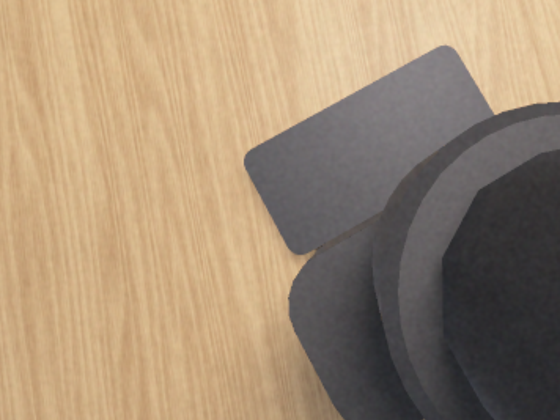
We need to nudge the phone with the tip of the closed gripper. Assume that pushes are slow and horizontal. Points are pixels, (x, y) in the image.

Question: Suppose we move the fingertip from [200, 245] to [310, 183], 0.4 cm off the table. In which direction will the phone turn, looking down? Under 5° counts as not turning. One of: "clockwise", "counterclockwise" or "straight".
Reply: straight
